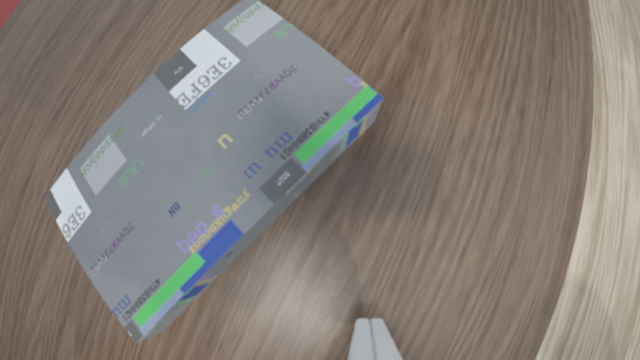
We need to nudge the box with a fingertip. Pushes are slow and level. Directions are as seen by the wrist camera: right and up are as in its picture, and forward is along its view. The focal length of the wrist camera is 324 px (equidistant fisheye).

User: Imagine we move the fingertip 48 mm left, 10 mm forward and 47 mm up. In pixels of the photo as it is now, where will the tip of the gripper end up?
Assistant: [229, 194]

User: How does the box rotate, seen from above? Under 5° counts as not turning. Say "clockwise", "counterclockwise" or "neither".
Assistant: neither

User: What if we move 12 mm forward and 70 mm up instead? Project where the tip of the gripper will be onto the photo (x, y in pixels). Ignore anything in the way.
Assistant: [364, 129]

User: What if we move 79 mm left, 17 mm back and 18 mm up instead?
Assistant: [118, 288]
